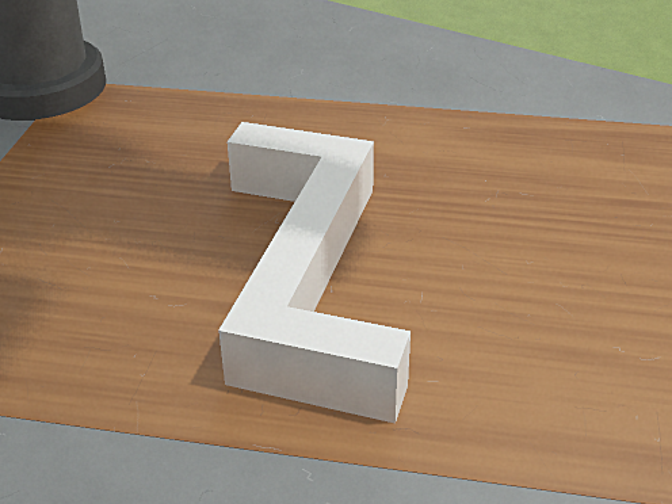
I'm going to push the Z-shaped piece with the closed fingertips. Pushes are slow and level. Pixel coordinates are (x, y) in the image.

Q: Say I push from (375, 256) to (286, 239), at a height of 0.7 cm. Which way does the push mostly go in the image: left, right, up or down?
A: left

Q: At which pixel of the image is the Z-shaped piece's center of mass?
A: (307, 250)

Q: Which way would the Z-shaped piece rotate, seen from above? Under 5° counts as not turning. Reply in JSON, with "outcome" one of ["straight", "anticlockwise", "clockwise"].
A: {"outcome": "anticlockwise"}
